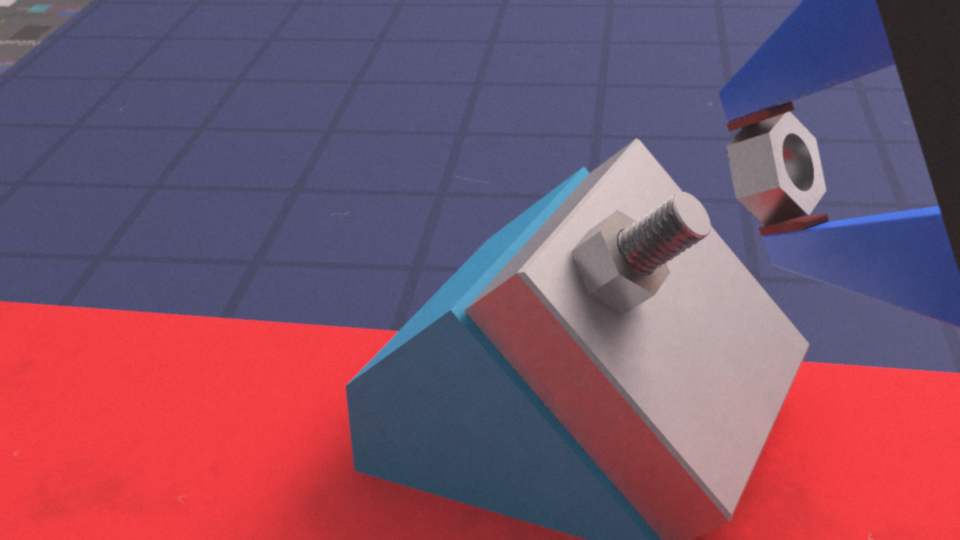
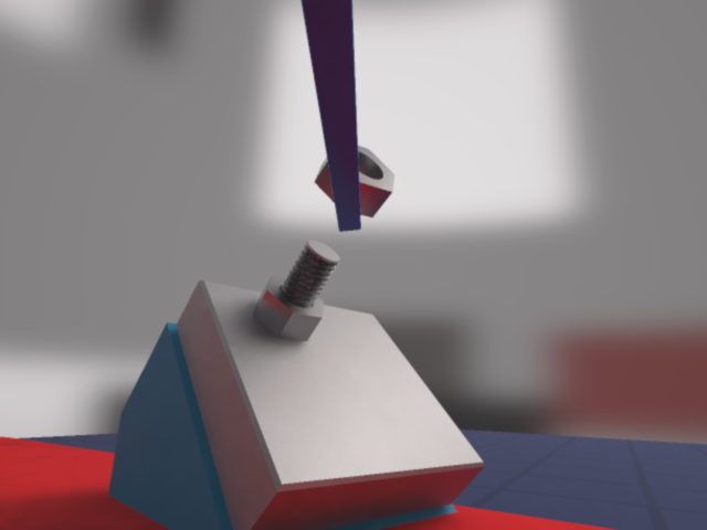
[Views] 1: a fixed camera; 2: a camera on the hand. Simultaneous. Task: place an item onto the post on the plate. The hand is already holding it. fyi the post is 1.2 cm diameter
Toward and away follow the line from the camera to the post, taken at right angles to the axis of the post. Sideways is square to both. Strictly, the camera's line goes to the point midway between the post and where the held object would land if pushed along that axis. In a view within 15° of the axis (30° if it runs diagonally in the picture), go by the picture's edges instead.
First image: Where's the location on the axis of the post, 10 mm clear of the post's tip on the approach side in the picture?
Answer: (727, 190)

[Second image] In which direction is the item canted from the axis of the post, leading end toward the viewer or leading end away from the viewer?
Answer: Away

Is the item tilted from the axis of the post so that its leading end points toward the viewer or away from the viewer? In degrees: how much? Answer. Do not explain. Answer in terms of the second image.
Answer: Away, 15 degrees

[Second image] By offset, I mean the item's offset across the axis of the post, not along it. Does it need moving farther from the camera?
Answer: Yes.

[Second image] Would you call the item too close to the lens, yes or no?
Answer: Yes

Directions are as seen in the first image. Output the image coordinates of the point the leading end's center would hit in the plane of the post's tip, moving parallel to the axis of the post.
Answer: (686, 220)

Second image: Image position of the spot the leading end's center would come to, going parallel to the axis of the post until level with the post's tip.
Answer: (313, 246)

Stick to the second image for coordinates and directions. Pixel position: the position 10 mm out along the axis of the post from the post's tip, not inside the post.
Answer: (340, 223)

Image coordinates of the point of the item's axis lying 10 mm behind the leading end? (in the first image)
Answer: (797, 162)

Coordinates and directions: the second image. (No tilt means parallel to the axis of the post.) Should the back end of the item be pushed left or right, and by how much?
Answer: Left, 4°

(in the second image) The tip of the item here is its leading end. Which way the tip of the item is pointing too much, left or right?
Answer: It points too much to the left.

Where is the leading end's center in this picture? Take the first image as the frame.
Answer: (755, 174)

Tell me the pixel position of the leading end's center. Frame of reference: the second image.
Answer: (346, 191)

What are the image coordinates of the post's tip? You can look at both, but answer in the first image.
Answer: (693, 213)

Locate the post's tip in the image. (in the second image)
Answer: (324, 250)

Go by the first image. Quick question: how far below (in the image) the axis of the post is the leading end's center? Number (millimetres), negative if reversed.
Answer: +0.5

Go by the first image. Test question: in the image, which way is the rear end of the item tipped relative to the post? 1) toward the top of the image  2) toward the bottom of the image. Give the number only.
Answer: 2
